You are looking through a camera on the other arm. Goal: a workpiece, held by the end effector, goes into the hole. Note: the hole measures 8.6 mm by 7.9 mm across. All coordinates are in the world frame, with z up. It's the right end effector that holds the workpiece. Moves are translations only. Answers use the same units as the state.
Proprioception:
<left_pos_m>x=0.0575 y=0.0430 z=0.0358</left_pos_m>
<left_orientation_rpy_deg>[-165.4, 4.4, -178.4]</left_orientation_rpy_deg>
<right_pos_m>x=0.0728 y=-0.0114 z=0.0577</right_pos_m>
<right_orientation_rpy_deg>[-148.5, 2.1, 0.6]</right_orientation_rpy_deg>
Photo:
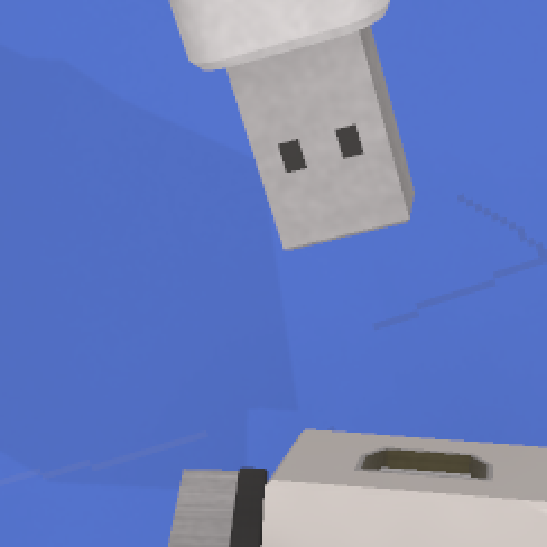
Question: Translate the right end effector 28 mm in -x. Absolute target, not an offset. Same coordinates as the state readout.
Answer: x=0.0448 y=-0.0114 z=0.0577
